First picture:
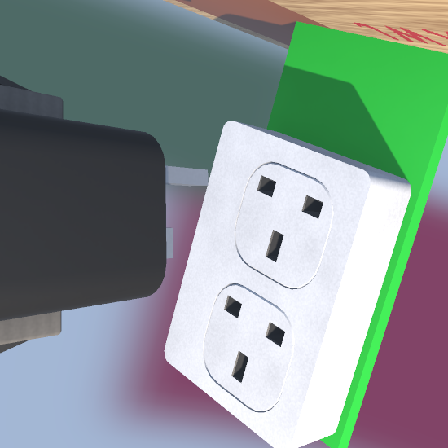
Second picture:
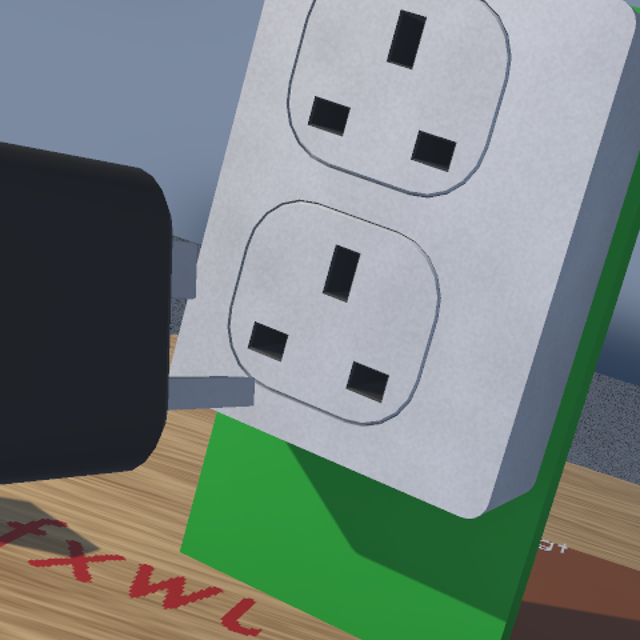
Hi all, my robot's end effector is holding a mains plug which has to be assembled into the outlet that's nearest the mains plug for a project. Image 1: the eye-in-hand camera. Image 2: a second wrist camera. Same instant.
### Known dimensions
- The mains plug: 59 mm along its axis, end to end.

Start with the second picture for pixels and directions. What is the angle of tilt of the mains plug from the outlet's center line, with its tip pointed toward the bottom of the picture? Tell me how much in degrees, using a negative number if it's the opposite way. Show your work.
Tip at x=187, y=323
20 mm back along its center line: x=58, y=318
If it were straight, that would be at x=78, y=329
The difference has a component of 12.1 px toward the top of the picture
At about 7.81 px/mm, that's 12.1 / 7.81 = 1.5 mm
Its back end leans asin(1.5 / 20) = 4° that way, so its tip points toward the bottom of the picture
So: 4
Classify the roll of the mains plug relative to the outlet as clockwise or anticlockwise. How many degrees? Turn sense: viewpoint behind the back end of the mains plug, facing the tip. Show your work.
Across its tip, its midline runs from x=185, y=402 to x=190, y=244
Matched to the outlet, that would run from x=168, y=396 to x=207, y=248
So it's rolled about 19° anticlockwise
So: anticlockwise, 19°
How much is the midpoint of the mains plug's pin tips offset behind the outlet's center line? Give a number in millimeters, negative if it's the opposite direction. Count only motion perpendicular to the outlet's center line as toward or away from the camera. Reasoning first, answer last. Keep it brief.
The second picture: tip at x=187, y=323, outlet at x=330, y=312
The first picture: tip at x=168, y=214, outlet at x=280, y=224
Let g be the gap along the axis, d the offset away from the second picture's camera, and s the offset downward in the second picture
s ≈ 0.5 mm
In the second picture it looks 20.0 mm out along the axis: 0.55 g + 0.84 d = 20.0
In the first picture it looks 29.3 mm out along the axis: 0.72 g - 0.69 d + 0.07 s = 29.3
Solving: g = 39.0 mm, d = -1.7 mm
So: -1.7
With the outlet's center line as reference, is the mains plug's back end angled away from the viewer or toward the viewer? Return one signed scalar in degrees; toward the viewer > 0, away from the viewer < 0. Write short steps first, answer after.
If it were straight, the mains plug would be seen about 40° from end-on
It's seen about 50° from end-on
Its back end leans 50 - 40 = 10° away from the viewer, so its tip points toward the viewer
So: -10
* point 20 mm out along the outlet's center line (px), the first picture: x=230, y=220
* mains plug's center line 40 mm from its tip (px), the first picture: x=11, y=214
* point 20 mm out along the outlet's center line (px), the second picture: x=260, y=316
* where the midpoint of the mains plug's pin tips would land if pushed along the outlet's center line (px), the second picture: x=338, y=314
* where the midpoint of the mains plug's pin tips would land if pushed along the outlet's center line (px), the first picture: x=277, y=222
